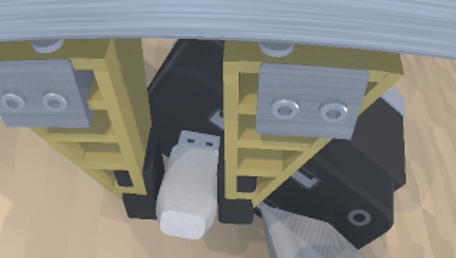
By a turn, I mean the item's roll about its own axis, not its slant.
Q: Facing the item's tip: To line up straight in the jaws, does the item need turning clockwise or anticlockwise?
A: Clockwise
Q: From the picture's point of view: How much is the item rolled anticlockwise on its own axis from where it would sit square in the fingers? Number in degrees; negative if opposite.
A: -8
